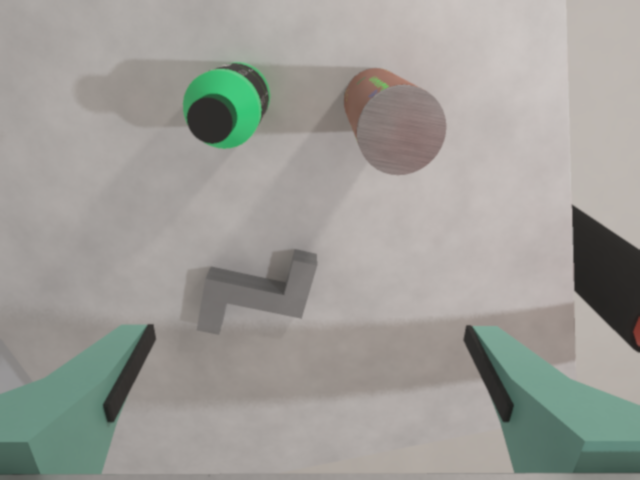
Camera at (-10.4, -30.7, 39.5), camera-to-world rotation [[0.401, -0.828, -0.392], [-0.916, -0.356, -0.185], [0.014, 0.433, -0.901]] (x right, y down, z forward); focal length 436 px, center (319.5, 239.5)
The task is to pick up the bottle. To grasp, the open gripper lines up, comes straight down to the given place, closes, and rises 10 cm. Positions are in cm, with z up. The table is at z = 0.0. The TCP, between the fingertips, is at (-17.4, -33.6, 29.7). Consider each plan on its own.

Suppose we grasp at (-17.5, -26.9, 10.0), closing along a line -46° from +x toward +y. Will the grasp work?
Yes.

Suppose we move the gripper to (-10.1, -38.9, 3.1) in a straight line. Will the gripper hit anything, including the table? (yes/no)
yes

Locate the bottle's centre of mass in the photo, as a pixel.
(229, 103)

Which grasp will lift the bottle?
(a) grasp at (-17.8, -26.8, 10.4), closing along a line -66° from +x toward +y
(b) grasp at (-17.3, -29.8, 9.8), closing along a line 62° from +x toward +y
(a)

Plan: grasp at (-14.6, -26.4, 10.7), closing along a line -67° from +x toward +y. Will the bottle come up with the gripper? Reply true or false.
false

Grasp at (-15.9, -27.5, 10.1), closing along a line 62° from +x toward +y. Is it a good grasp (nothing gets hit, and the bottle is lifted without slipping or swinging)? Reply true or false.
false

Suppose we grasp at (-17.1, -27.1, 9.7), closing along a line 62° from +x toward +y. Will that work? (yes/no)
yes

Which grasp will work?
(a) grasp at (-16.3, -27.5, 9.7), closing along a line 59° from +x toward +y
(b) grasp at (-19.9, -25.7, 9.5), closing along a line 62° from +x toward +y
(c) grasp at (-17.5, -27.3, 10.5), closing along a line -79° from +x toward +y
(c)

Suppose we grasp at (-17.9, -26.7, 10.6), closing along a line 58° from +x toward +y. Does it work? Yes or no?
Yes

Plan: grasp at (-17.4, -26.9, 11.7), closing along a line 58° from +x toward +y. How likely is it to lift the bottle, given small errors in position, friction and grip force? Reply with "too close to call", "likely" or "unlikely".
likely
